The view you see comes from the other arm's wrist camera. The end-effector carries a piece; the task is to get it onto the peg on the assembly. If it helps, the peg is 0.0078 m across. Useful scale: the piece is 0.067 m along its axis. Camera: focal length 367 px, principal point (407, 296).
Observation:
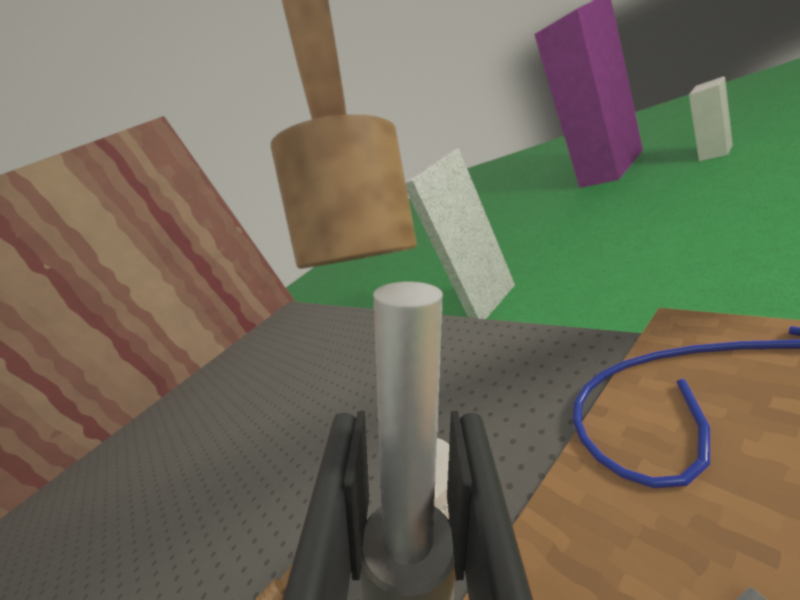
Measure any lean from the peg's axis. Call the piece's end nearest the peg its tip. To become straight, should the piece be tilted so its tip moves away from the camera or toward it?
It should be tilted so its tip moves away from the camera.

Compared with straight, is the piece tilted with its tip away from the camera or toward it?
It's tilted with its tip toward the camera.

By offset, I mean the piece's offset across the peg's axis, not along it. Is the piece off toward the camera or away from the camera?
away from the camera

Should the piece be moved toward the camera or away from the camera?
toward the camera

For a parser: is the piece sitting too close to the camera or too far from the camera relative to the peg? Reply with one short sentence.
It is too far from the camera.

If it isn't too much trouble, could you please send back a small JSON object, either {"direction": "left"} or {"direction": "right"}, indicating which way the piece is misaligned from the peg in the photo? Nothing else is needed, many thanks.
{"direction": "left"}

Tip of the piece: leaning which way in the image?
Right

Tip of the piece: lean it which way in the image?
Left
